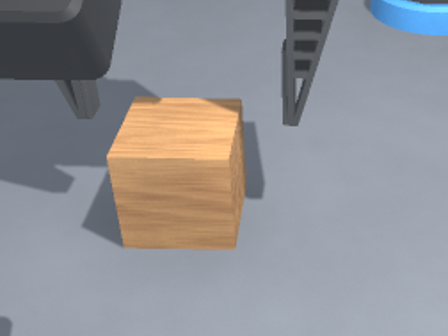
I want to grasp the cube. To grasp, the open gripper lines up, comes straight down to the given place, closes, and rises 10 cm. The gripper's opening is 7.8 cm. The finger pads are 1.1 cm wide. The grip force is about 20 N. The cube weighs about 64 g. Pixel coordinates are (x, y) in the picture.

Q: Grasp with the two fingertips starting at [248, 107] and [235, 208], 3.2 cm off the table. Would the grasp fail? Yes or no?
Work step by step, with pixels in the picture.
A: Way in: clear.
The fingers overlap it by 1.6 cm from their tips.
Width at the pads: 4.6 cm
Once gripped, the pads press on it head-on.
Weight: about 64 g
Center of mass: [184, 171], 2.3 cm horizontally from the middle of where it's gripped
The pads can hold that.
Answer: No
